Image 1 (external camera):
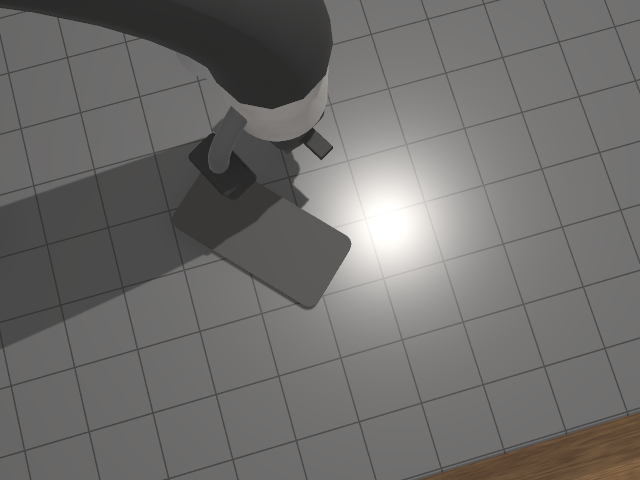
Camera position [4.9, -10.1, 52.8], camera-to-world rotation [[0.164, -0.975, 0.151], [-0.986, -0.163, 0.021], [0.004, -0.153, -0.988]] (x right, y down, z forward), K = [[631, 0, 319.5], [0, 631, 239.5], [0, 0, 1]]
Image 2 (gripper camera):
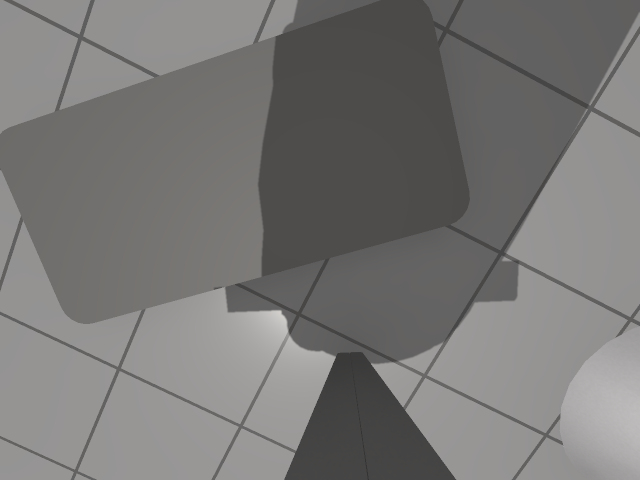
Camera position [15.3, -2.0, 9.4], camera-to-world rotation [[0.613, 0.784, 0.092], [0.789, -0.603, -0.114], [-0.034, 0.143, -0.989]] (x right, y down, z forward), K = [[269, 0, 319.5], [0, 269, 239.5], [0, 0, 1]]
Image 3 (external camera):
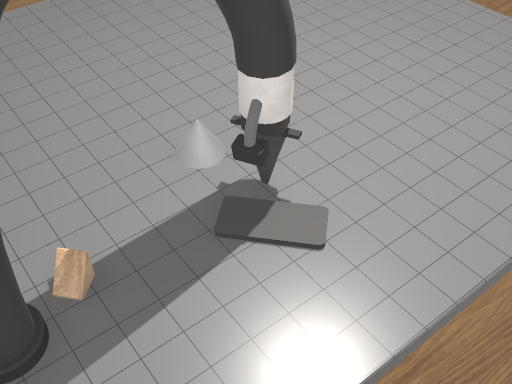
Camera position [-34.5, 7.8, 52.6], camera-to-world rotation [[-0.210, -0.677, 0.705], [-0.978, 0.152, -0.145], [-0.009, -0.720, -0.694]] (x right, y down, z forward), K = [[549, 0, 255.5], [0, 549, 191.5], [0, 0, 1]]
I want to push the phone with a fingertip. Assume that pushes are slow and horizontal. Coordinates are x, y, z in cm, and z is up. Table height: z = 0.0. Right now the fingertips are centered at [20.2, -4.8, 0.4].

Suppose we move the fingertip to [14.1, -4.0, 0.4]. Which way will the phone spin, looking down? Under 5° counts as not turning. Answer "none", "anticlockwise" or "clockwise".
none

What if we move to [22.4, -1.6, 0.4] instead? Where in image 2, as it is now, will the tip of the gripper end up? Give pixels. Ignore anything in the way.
[461, 354]
